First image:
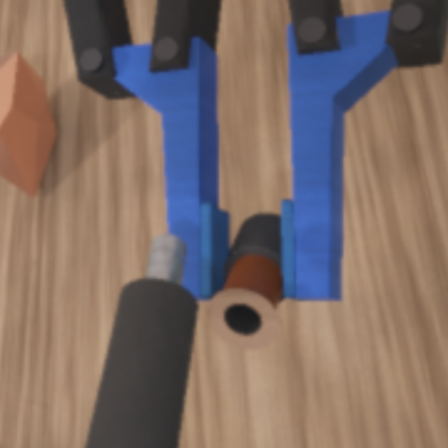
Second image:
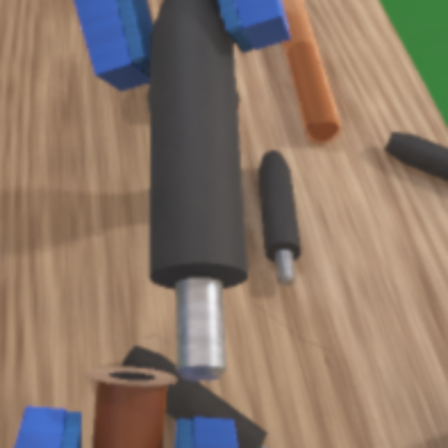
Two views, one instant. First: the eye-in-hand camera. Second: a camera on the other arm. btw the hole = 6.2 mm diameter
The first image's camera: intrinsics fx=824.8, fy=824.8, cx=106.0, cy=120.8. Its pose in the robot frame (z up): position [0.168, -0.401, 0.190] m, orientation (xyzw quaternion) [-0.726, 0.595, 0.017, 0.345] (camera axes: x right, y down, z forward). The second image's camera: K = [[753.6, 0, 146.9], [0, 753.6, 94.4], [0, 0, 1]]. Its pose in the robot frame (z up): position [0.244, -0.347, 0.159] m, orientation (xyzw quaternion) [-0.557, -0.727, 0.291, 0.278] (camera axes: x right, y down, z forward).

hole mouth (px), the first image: (242, 319)
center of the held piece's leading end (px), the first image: (170, 242)
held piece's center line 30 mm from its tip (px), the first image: (135, 426)
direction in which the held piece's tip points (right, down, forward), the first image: [0.20, -0.68, 0.71]
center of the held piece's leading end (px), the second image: (201, 378)
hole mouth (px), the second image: (132, 376)
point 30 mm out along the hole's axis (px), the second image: (147, 145)
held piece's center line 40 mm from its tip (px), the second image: (192, 65)
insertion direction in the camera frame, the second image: [-0.06, 0.98, -0.17]
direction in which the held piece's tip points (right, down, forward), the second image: [0.00, 0.87, -0.50]
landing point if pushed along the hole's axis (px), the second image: (199, 410)
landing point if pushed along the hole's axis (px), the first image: (176, 230)
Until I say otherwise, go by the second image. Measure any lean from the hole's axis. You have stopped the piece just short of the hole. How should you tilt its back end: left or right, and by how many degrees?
Right, 4°
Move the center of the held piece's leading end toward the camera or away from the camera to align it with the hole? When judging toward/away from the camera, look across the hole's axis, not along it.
away
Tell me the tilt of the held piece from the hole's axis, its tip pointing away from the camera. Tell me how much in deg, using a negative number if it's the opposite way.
-20
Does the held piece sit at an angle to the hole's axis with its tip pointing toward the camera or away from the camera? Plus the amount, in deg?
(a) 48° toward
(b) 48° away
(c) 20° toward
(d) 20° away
c
